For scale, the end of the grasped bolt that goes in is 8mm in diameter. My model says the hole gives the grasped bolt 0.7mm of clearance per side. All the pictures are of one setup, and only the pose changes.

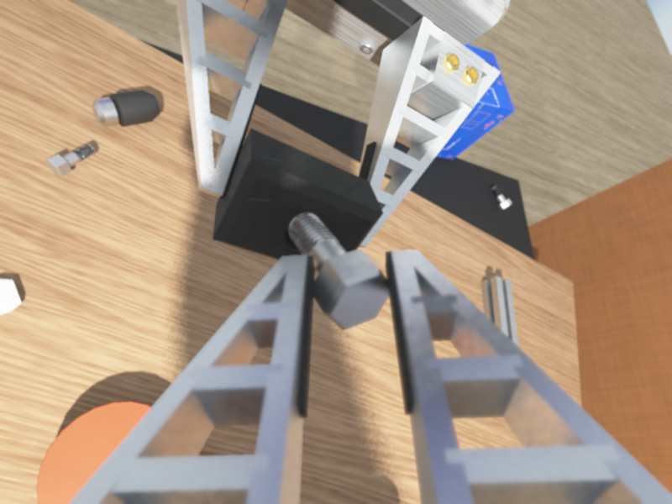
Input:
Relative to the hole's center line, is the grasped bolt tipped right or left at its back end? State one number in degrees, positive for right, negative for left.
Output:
17
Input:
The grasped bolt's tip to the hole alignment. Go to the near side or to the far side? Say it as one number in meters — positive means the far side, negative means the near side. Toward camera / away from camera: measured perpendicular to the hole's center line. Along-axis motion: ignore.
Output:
0.006
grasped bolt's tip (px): (303,227)
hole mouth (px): (304,239)
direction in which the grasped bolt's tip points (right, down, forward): [-0.44, -0.54, 0.71]

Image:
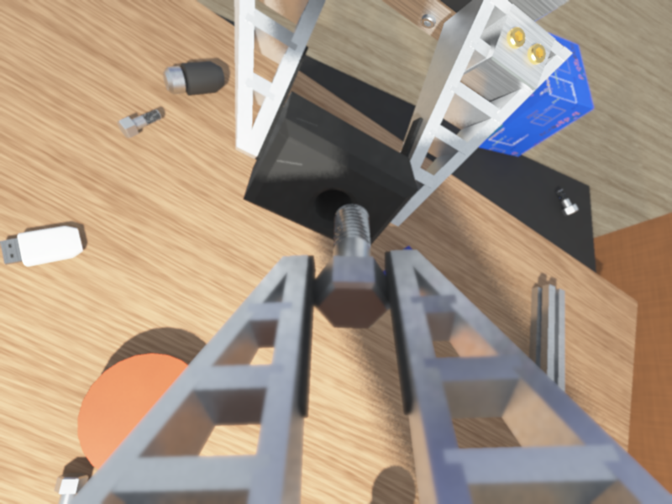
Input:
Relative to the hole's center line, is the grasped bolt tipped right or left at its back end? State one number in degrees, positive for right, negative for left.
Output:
-1
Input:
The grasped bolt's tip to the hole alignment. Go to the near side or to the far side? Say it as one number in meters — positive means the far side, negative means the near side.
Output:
0.000
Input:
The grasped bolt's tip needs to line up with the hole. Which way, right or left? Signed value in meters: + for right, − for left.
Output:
-0.004
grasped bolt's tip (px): (351,217)
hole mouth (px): (333,209)
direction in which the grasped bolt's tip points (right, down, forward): [0.03, -0.66, 0.75]

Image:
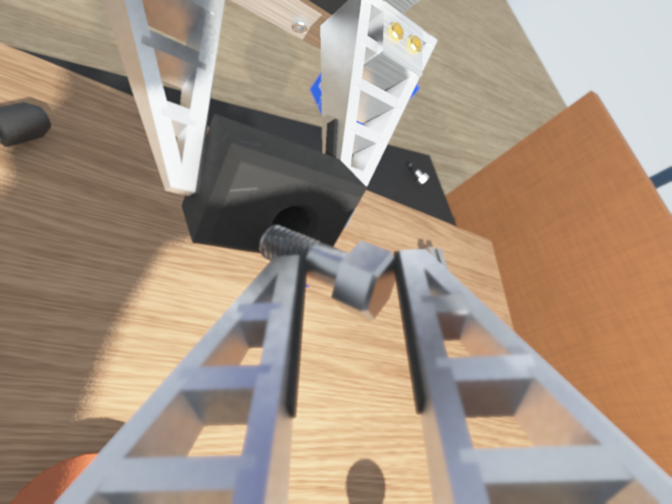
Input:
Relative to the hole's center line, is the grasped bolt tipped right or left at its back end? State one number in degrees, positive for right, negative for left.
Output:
31
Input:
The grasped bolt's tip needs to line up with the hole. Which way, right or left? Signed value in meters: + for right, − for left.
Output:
0.006
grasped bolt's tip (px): (270,241)
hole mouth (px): (293,226)
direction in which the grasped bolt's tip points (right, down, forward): [-0.84, -0.33, 0.43]

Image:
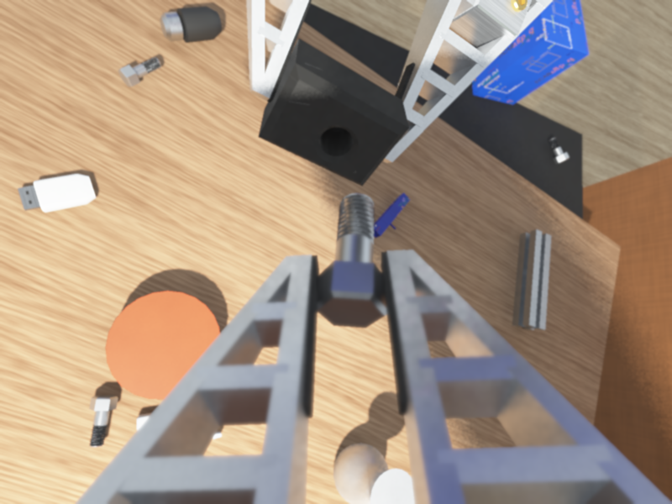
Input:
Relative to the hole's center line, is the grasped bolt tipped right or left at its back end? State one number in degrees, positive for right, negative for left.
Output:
-5
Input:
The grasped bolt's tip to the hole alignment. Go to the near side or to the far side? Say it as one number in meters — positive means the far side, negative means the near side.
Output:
0.003
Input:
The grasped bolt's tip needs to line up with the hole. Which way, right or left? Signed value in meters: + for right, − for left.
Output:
-0.005
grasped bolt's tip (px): (357,204)
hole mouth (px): (336,145)
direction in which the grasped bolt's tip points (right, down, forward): [0.08, -0.79, 0.60]
